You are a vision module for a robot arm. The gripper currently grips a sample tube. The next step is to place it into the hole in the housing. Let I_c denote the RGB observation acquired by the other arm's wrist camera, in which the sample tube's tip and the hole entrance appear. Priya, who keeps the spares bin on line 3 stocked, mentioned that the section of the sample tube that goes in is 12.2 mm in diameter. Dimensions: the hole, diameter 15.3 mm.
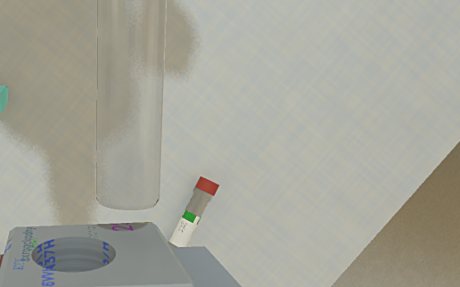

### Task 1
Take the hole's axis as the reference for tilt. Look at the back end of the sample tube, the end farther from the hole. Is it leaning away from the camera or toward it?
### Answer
Away
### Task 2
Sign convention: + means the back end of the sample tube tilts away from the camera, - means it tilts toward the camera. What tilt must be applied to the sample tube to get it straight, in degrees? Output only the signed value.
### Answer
-2
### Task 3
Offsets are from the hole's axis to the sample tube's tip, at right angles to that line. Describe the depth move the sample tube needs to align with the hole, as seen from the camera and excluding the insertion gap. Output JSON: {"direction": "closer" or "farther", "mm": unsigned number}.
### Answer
{"direction": "closer", "mm": 8.3}
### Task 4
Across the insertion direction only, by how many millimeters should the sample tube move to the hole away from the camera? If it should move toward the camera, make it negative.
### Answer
-8.3 mm
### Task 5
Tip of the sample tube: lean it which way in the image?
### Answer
Right
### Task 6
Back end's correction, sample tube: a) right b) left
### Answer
b
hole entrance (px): (73, 252)
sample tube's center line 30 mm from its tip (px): (130, 42)
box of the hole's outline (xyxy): [31, 236, 115, 272]
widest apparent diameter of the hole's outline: 84 px
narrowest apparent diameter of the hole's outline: 36 px
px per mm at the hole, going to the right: 5.5
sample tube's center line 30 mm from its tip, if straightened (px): (125, 42)
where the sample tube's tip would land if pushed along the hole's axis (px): (127, 235)
